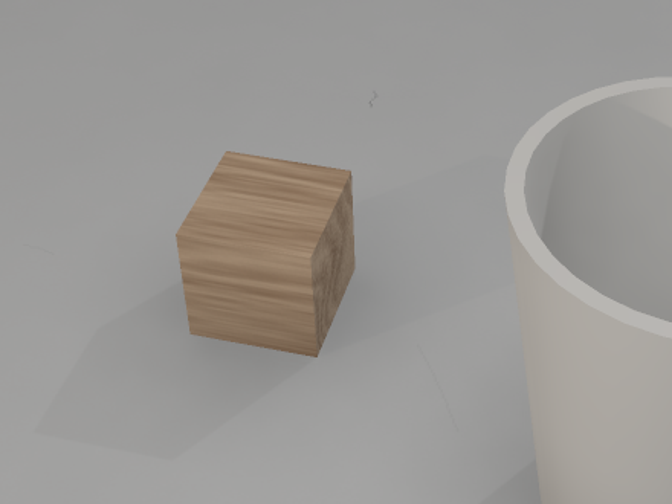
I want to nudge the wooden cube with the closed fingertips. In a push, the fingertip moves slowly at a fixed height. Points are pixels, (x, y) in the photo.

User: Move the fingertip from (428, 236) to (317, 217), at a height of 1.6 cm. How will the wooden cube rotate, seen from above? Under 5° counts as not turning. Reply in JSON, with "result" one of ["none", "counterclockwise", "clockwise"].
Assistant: {"result": "counterclockwise"}
